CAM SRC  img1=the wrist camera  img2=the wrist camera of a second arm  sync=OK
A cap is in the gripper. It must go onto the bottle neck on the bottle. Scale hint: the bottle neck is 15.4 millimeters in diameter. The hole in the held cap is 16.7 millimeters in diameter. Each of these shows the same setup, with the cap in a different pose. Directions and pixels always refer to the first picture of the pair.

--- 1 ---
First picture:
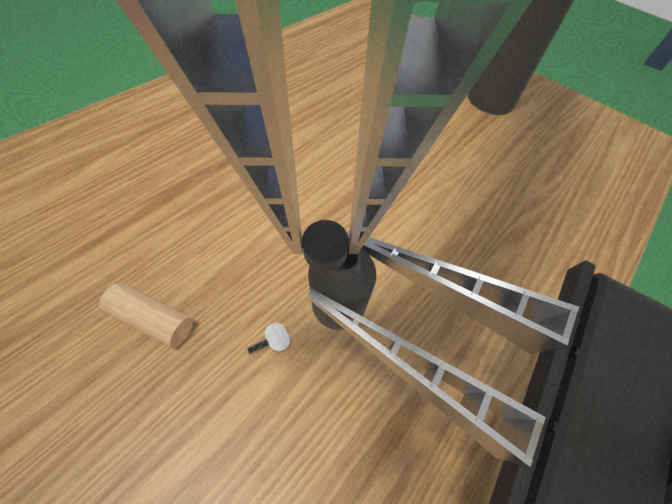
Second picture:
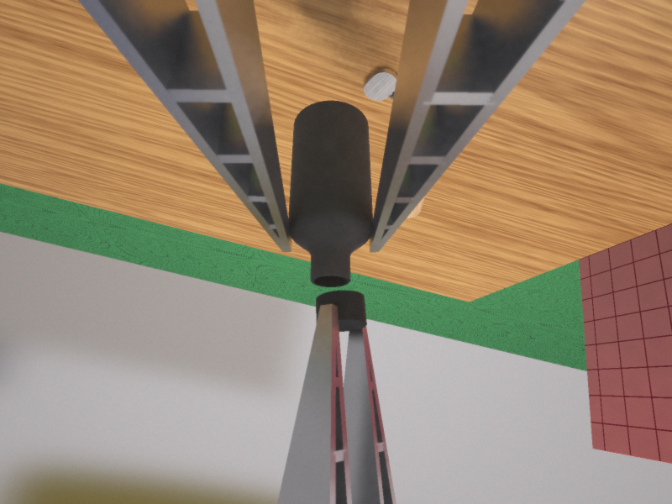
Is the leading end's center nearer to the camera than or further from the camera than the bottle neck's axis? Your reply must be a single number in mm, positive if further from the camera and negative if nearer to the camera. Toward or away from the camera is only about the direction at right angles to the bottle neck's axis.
0.1
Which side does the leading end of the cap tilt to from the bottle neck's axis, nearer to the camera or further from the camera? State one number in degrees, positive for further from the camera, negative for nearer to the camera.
3

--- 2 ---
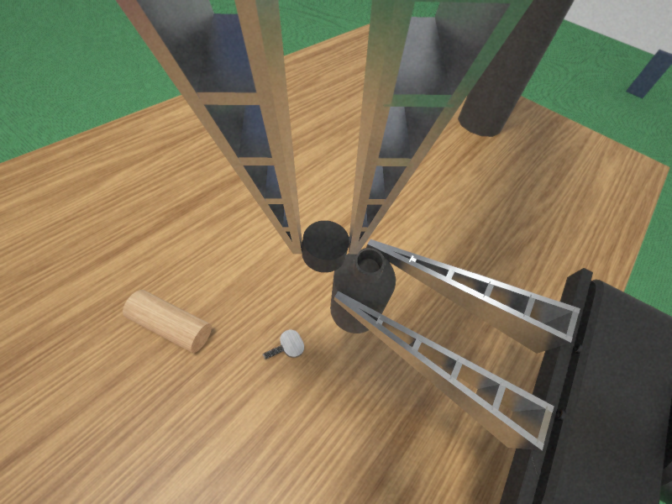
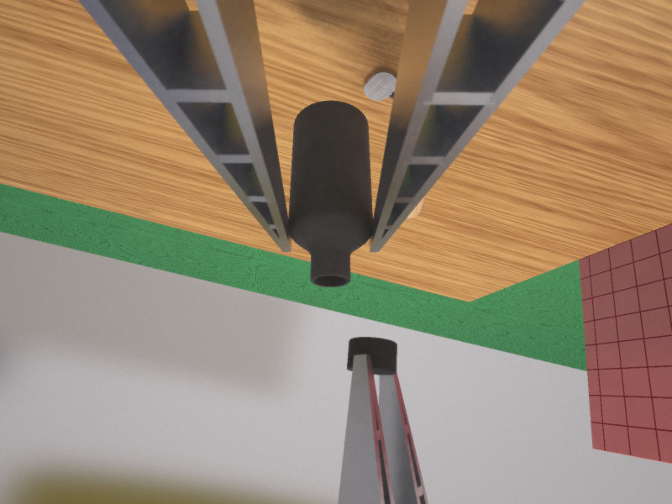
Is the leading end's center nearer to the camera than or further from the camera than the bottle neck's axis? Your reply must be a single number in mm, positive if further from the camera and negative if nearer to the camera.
-10.3
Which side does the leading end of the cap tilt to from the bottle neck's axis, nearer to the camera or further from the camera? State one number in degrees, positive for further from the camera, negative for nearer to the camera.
-5

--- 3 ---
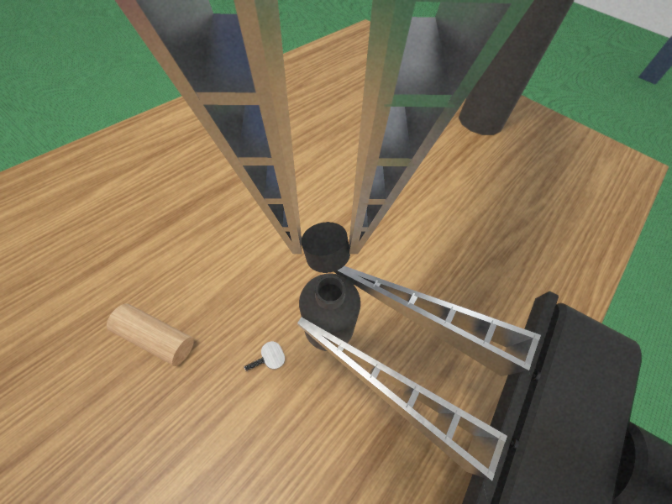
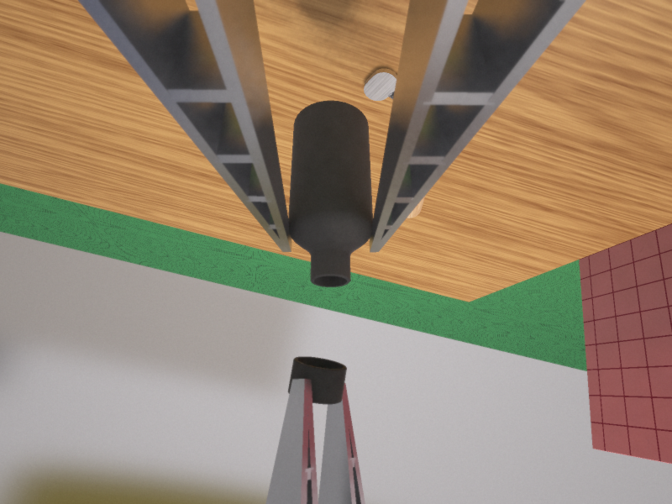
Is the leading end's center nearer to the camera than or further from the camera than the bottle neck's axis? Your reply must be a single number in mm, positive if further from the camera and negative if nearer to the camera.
4.8
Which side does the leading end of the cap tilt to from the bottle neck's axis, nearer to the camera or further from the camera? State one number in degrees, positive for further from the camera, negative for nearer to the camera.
-17

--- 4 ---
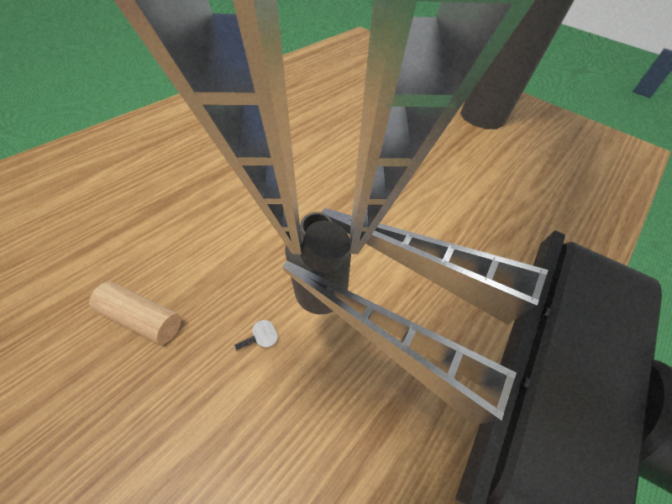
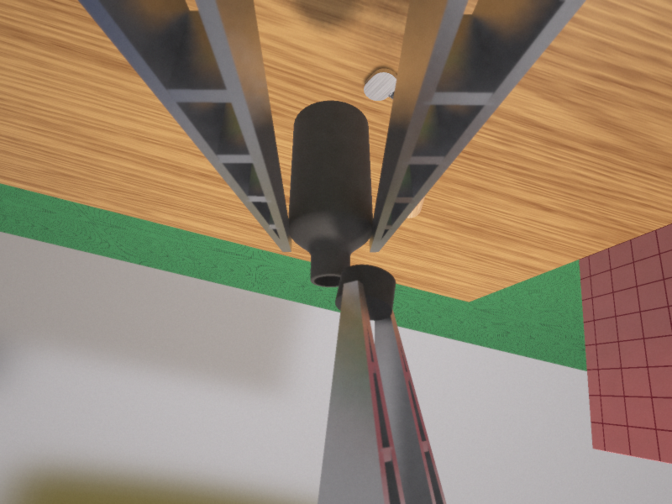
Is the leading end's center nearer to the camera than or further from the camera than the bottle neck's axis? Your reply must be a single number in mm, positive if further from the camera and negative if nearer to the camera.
-17.0
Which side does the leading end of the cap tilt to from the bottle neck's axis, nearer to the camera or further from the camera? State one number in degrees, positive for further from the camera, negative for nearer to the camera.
-4
